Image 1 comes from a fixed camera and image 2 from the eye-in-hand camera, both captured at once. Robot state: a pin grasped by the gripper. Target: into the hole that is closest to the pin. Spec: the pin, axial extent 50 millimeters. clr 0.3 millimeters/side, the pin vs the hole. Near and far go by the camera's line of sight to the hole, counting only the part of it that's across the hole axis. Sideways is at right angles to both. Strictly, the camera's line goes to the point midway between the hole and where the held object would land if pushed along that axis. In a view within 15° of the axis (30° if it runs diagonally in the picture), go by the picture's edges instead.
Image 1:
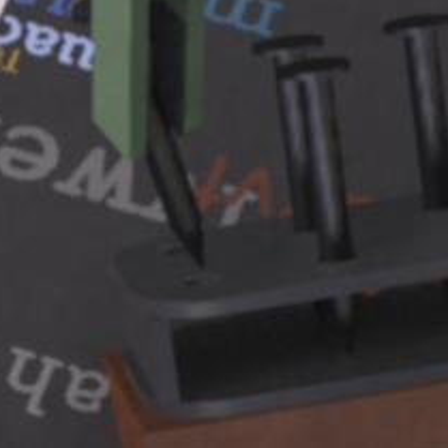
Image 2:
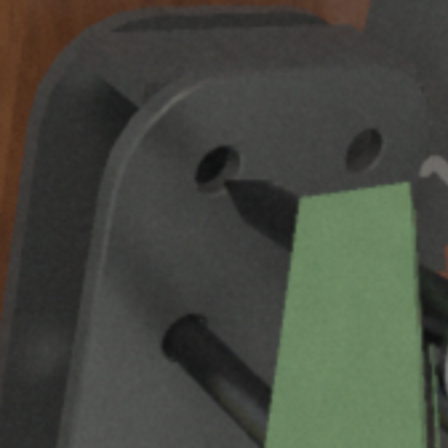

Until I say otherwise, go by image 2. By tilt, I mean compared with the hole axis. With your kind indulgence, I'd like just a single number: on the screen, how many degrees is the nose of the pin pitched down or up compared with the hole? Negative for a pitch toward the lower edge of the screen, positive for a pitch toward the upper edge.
-4.4°
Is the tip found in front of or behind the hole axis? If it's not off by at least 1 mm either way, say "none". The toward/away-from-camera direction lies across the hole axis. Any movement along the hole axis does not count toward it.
none
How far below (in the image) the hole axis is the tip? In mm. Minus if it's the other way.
0.5
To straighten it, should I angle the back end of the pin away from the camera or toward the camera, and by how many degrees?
Away from the camera, 14.3 degrees
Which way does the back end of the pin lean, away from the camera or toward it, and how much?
Toward the camera, 14.3 degrees.
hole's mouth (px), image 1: (201, 279)
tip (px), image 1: (202, 267)
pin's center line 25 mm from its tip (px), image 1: (155, 135)
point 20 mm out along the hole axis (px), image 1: (185, 164)
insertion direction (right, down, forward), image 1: [0.14, 0.97, 0.20]
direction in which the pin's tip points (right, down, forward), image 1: [0.32, 0.88, 0.36]
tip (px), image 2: (226, 183)
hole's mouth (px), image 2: (219, 171)
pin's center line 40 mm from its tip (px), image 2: (432, 306)
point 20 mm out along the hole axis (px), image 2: (324, 256)
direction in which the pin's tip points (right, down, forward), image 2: [-0.58, -0.25, 0.77]
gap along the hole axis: 2.3 mm
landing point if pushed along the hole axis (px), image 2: (215, 174)
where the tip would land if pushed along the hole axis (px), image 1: (203, 280)
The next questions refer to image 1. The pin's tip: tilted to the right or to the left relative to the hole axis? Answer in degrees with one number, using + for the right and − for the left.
10.9
